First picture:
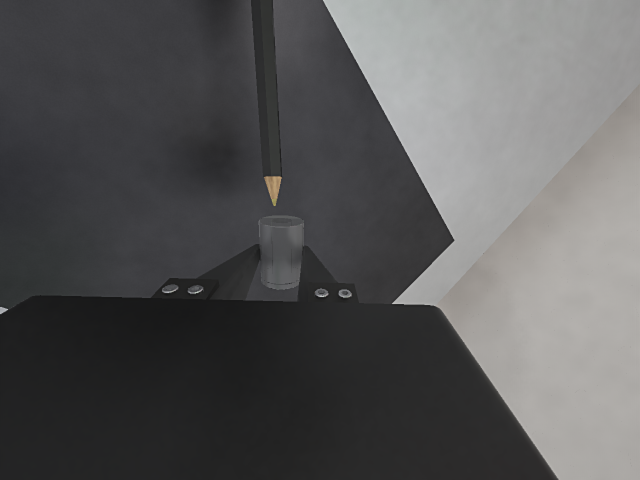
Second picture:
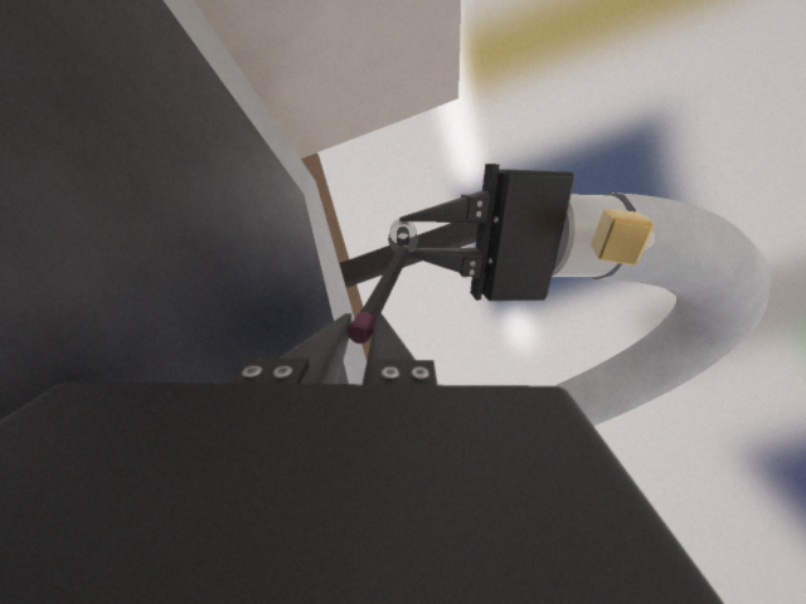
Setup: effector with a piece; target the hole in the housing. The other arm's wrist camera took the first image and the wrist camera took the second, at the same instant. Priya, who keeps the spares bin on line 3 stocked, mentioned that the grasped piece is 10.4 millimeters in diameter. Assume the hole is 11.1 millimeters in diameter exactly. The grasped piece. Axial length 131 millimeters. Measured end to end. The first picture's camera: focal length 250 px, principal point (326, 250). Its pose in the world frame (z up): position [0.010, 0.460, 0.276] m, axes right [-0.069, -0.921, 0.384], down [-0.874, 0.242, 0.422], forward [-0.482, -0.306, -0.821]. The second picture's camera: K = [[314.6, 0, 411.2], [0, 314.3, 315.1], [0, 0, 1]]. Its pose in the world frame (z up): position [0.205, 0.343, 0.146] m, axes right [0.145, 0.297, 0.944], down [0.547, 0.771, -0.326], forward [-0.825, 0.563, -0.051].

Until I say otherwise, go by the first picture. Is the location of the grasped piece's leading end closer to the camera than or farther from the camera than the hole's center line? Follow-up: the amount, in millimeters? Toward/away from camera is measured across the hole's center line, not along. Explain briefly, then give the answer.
The first picture: leading end at (274, 205), hole at (281, 220)
The second picture: leading end at (406, 246), hole at (403, 240)
Let g be the gap along the axis, d the offset away from the first picture's camera, and s the offset to the right in the first picture
s ≈ -3.6 mm
In the first picture it looks 7.6 mm out along the axis: 0.97 g + 0.26 d = 7.6
In the second picture it looks 2.5 mm across the axis (right is positive): -0.99 d - 0.1 s = 2.5
Solving: g = 8.4 mm, d = -2.2 mm
Final answer: 2.2 mm closer

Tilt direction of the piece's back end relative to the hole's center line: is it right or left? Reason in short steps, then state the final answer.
Leading end at (274, 205)
50 mm back along its center line: (268, 101)
If it were straight, that would be at (272, 95)
The difference has a component of 5.1 px left
At about 2.2 px/mm, that's 5.1 / 2.2 = 2.3 mm
Its back end leans asin(2.3 / 50) = 3° that way, so its leading end points right
Final answer: left

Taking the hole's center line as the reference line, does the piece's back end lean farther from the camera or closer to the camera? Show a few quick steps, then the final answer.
If it were straight, the piece would be seen about 78° from end-on
It's seen about 89° from end-on
Its back end leans 89 - 78 = 11° farther from the camera, so its leading end points closer to the camera
Final answer: farther

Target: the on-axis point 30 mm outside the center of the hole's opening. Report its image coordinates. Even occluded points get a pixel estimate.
(281, 162)

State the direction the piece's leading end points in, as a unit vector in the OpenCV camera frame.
[0.02, 0.98, 0.21]

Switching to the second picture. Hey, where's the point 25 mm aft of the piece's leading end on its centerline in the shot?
(400, 256)

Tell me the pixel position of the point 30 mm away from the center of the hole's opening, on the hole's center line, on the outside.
(403, 248)

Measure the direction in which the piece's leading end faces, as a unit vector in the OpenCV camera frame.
[0.14, -0.48, 0.86]

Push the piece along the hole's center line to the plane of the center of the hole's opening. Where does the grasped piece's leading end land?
(406, 244)

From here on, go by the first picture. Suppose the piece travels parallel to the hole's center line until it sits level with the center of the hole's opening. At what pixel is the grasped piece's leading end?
(274, 221)
